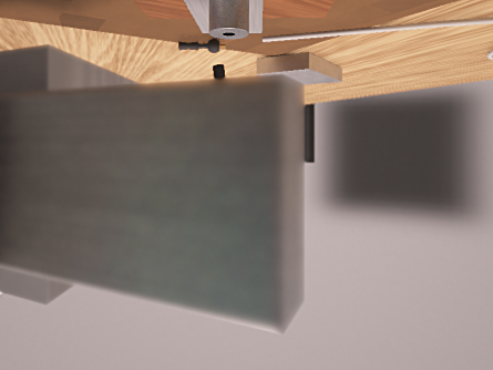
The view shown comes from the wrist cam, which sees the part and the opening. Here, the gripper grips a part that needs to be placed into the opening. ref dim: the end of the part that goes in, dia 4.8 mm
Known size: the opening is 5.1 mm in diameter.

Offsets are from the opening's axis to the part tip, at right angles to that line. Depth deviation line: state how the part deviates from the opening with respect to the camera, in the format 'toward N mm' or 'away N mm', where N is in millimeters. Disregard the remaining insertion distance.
away 3.7 mm
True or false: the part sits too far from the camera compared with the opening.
True
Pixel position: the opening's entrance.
(228, 34)
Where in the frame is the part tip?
(218, 65)
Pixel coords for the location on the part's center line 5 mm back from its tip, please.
(219, 77)
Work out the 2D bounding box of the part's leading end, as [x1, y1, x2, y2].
[212, 64, 224, 67]
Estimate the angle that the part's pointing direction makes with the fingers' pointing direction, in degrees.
90
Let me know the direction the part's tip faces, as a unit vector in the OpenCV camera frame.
[-0.10, -0.99, 0.05]
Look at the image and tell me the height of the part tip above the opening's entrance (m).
0.0121
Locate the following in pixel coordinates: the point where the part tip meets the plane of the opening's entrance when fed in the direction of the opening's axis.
(218, 36)
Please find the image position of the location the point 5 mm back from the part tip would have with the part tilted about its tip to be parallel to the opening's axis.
(218, 77)
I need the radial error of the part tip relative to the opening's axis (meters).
0.0057
